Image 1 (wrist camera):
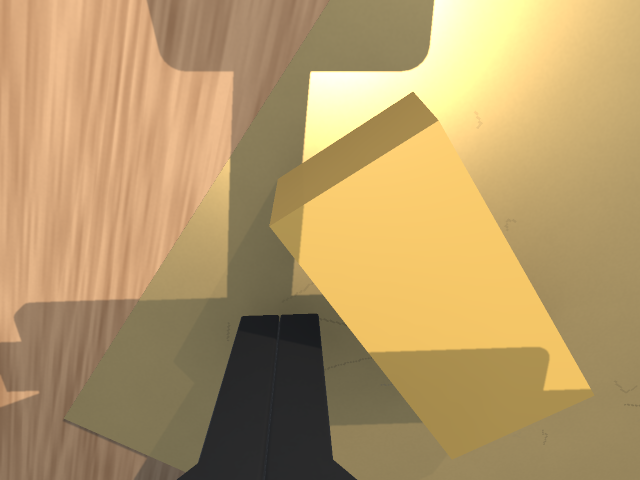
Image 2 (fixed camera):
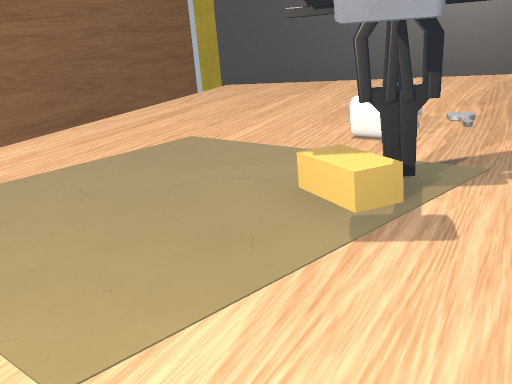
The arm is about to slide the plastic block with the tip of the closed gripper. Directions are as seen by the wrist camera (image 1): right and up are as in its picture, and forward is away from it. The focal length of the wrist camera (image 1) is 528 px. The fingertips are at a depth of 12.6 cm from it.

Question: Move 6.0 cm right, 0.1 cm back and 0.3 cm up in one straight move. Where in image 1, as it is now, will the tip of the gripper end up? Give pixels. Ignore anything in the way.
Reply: (536, 341)

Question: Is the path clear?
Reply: No.

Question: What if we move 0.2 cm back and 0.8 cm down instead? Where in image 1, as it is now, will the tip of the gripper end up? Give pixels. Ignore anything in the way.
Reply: (282, 390)
